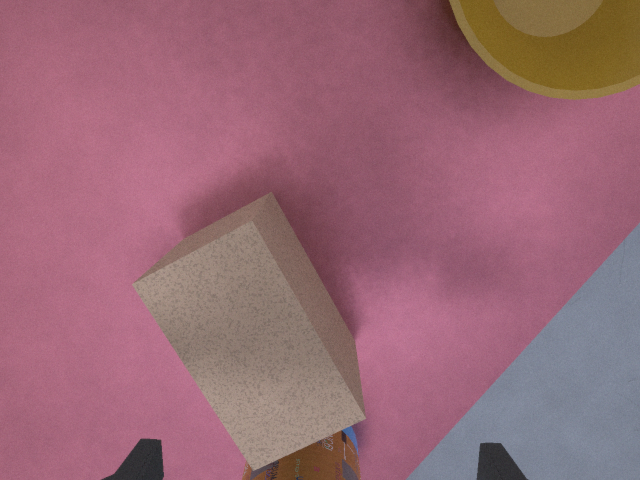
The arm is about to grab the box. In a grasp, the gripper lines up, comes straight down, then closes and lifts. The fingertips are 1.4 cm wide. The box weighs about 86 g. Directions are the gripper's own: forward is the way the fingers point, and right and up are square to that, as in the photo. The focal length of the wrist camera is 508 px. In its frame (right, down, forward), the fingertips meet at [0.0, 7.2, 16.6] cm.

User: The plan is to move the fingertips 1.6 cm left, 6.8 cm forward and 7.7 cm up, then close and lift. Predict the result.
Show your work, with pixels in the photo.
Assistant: Open fingertips: [162, 192] and [407, 194]
Their height above the table: 4.1 cm
Way in: clear.
The fingers overlap it by 3.1 cm from their tips.
They only catch its edge, so the first finger pushes it aside.
Answer: A finger catches its edge, and pushes it aside.
